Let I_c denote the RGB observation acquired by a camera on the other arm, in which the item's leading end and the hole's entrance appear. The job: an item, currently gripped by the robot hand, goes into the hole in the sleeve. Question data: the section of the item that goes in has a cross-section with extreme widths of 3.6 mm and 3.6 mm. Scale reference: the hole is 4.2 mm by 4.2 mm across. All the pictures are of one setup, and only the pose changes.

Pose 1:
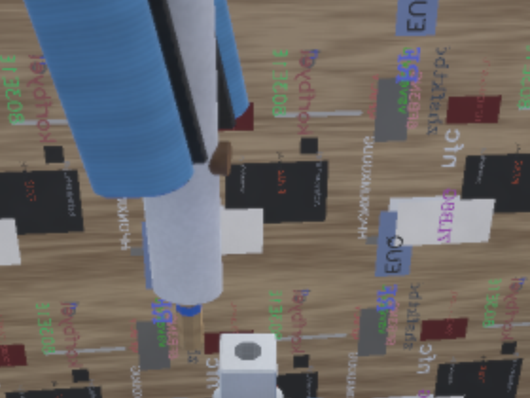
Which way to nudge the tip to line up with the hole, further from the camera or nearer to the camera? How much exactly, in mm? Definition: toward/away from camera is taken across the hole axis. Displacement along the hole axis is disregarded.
nearer, 2.0 mm
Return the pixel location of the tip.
(191, 342)
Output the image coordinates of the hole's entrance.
(247, 350)

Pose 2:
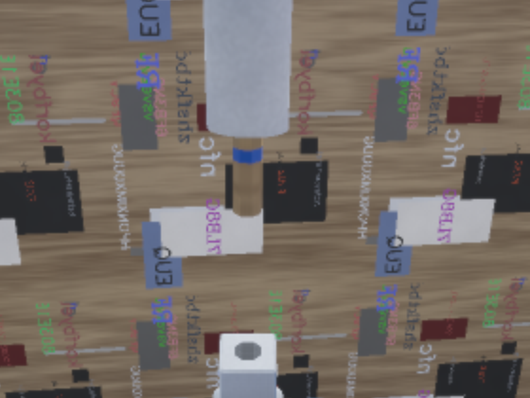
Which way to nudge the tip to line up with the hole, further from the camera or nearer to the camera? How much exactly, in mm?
0.0 mm
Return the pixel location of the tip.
(247, 211)
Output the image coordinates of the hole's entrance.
(247, 350)

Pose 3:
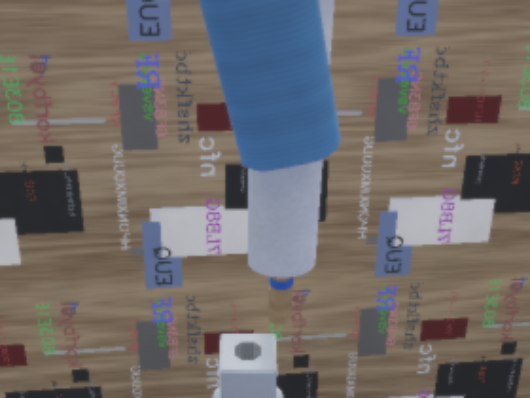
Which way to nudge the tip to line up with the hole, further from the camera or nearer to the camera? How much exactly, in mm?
nearer, 7.6 mm
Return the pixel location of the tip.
(279, 318)
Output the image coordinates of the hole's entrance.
(247, 350)

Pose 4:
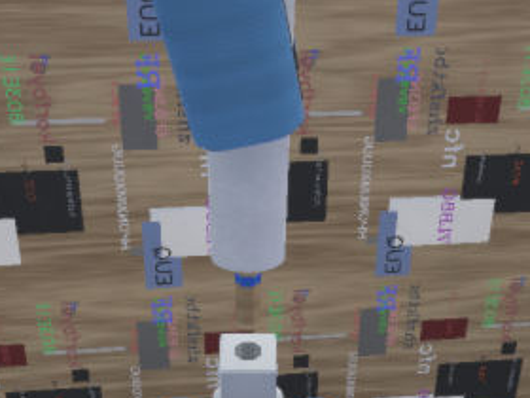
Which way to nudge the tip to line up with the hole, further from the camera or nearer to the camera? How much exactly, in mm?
0.0 mm
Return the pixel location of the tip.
(247, 317)
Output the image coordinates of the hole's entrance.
(247, 350)

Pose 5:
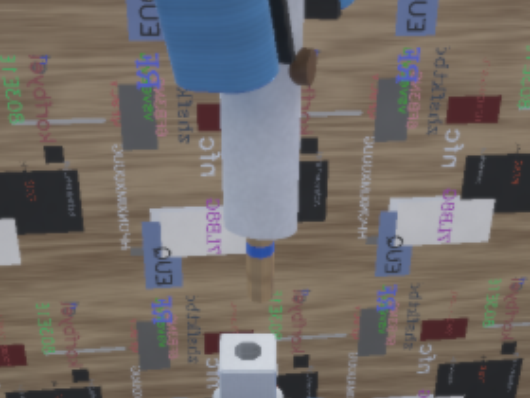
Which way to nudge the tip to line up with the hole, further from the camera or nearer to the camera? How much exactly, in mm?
further, 0.1 mm
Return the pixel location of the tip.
(260, 296)
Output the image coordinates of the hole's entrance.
(247, 350)

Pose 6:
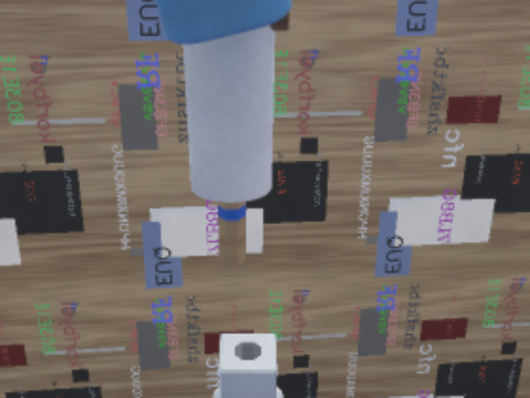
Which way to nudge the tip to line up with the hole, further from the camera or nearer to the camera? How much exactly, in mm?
further, 1.4 mm
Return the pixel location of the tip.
(232, 258)
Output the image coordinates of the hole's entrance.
(247, 350)

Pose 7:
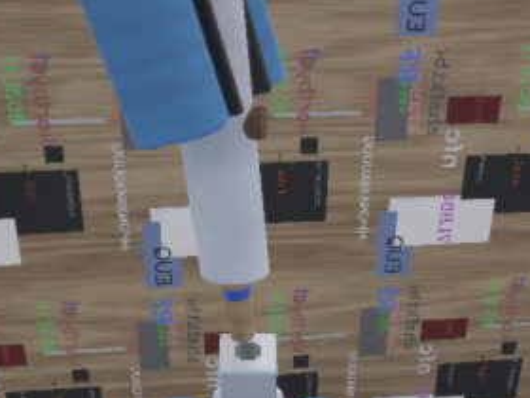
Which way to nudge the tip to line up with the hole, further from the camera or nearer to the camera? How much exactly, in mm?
nearer, 0.7 mm
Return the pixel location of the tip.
(242, 336)
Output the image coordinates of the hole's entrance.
(247, 350)

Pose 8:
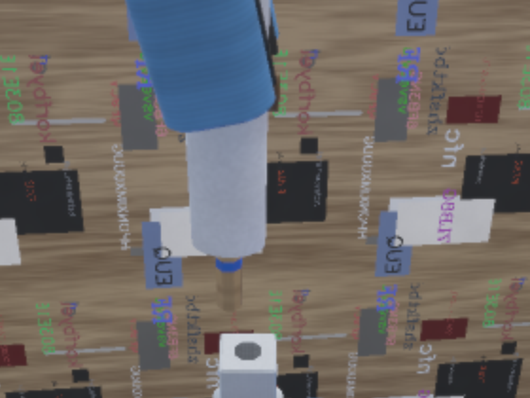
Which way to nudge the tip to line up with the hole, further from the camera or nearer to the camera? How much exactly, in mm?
nearer, 1.3 mm
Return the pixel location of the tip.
(229, 303)
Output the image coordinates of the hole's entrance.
(247, 350)
